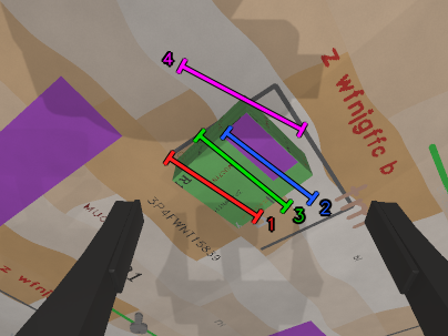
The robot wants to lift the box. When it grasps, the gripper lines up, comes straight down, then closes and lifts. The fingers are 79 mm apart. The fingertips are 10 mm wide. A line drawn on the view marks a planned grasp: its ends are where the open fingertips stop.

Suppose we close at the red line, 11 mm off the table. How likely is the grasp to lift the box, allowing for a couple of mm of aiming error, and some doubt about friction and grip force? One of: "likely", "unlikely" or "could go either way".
likely
